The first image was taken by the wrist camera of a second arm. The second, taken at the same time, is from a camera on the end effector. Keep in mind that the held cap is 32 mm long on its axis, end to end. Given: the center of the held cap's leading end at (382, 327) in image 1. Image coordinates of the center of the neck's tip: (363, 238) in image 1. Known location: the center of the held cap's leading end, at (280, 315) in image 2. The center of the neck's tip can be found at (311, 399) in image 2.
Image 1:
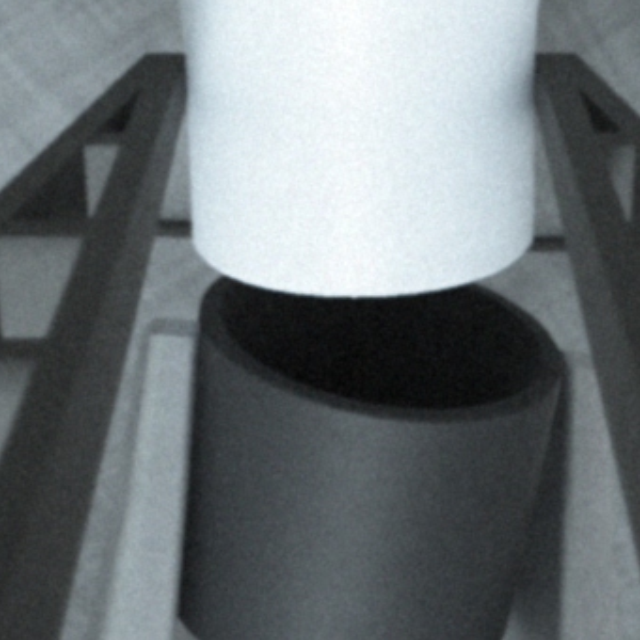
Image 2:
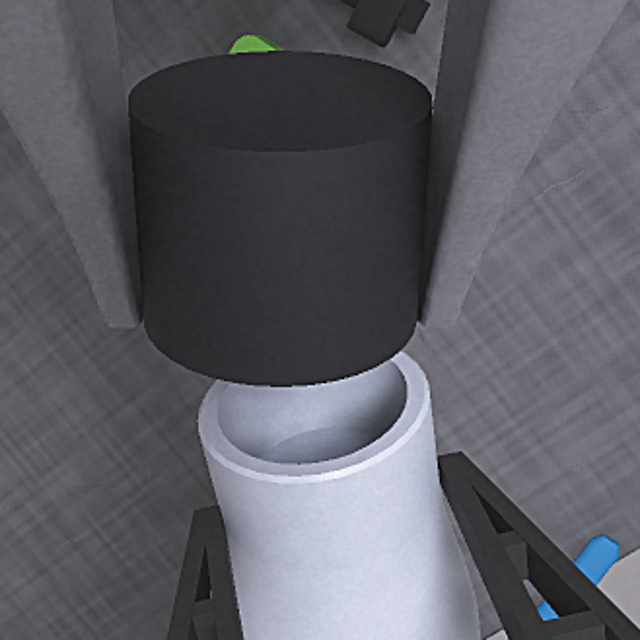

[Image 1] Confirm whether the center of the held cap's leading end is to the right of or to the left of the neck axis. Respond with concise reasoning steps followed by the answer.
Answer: Leading end at (382, 327), neck at (363, 238)
Gap along the axis ≈ 11.7 mm
Pushed straight on, it lands at (380, 220)
Its miss has a component of 17.8 px right
Scale that way ≈ 9.86 px/mm
Offset = 17.8 / 9.86 = 1.8 mm
Answer: right

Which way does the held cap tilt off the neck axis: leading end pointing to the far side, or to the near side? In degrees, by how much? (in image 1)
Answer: near side, 4°

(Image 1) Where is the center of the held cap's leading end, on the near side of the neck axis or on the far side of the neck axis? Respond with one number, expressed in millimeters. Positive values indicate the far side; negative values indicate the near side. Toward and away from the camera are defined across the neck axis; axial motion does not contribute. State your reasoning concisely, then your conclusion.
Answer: Image 1: leading end at (382, 327), neck at (363, 238)
Image 2: leading end at (280, 315), neck at (311, 399)
Let g be the gap along the axis, d the offset away from image 1's camera, and s the offset to the right in image 1
s ≈ 1.8 mm
In image 1 it looks 9.3 mm out along the axis: 0.95 g - 0.32 d = 9.3
In image 2 it looks 12.6 mm out along the axis: 0.79 g + 0.62 d - 0.04 s = 12.6
Solving: g = 11.7 mm, d = 5.6 mm
Answer: 5.6

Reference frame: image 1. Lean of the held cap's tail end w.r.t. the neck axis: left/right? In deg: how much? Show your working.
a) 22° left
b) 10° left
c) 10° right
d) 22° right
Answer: Leading end at (382, 327)
30 mm back along its center line: (337, 572)
If it were straight, that would be at (386, 585)
The difference has a component of 48.2 px left
At about 9.13 px/mm, that's 48.2 / 9.13 = 5.3 mm
Its tail end leans asin(5.3 / 30) = 10° that way, so its leading end points right
Answer: b
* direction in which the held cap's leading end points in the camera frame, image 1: [0.16, -0.94, -0.30]
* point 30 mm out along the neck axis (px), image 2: (277, 218)
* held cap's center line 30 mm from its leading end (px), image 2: (280, 109)
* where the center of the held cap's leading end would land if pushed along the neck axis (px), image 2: (293, 379)

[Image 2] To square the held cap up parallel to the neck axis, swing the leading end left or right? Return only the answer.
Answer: right

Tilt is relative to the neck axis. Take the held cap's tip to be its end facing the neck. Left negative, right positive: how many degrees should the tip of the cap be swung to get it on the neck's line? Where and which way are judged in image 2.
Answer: 10°
